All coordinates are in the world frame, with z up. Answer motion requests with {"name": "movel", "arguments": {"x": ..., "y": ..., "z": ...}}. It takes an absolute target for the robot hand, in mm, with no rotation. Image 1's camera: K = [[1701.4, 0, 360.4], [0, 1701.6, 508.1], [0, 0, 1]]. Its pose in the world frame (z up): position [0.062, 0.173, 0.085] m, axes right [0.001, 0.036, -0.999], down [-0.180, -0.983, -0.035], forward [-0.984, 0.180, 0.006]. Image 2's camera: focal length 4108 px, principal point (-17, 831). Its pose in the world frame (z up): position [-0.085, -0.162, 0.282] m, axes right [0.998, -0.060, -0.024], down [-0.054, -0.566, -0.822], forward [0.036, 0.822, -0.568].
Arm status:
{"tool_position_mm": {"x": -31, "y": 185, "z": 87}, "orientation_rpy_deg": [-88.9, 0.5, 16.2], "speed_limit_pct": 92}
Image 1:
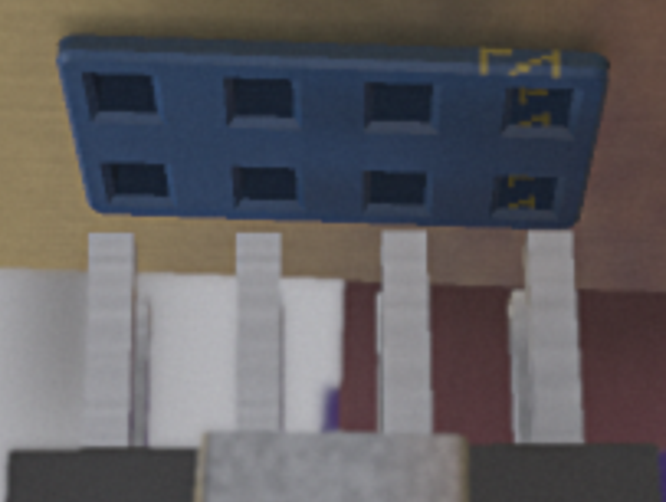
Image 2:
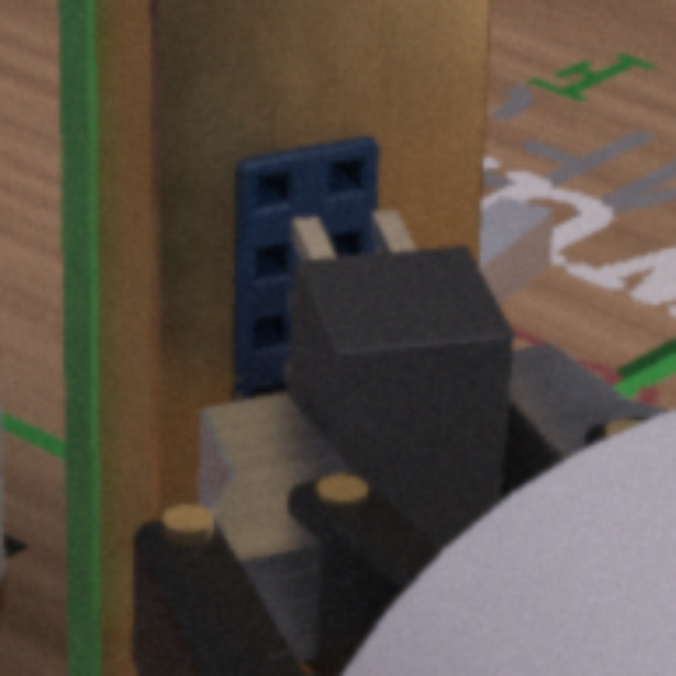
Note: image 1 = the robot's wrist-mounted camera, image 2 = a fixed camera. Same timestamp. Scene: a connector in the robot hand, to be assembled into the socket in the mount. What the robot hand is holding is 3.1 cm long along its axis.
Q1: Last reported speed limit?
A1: 92%
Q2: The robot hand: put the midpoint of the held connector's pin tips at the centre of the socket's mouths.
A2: {"name": "movel", "arguments": {"x": -33, "y": 193, "z": 87}}
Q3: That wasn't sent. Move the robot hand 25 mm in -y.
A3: {"name": "movel", "arguments": {"x": -31, "y": 160, "z": 87}}
